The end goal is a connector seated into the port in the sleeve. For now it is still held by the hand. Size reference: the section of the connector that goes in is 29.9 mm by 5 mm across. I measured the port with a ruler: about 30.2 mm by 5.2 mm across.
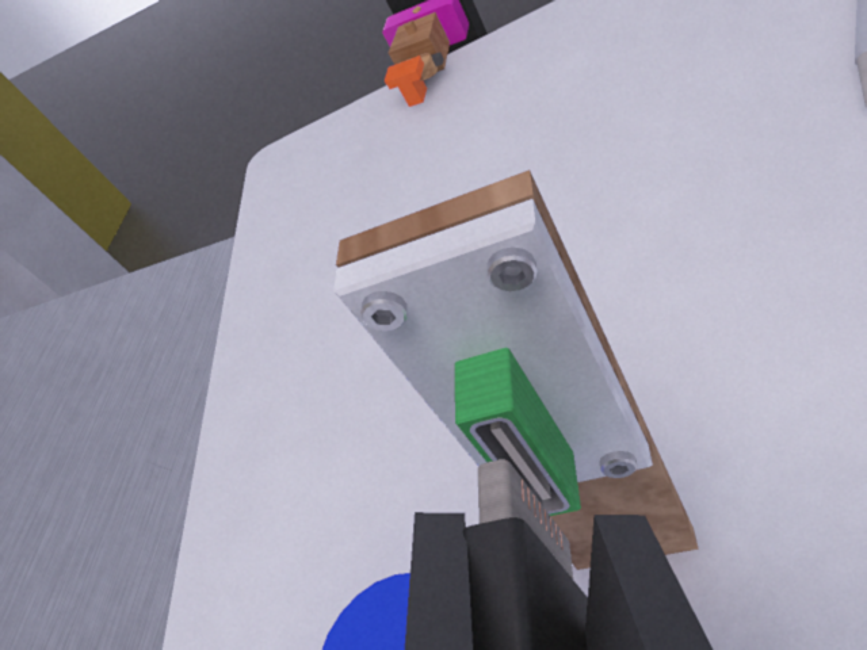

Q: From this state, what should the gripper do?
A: It's lined up and straight, so push it straight in.
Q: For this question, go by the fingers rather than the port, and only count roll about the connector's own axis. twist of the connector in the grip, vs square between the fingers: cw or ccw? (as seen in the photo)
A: ccw
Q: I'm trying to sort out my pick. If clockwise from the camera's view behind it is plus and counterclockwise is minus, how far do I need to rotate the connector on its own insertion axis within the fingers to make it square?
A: 26°
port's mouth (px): (523, 470)
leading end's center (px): (526, 506)
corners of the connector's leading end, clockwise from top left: (474, 464), (506, 457), (570, 542), (543, 547)
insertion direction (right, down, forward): [0.01, -0.74, 0.67]
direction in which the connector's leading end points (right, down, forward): [0.01, -0.75, 0.67]
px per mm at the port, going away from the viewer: 3.2
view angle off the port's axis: 60°
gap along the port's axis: 6.4 mm
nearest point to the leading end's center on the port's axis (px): (526, 506)
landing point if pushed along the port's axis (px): (523, 470)
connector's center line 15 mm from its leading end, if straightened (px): (534, 602)
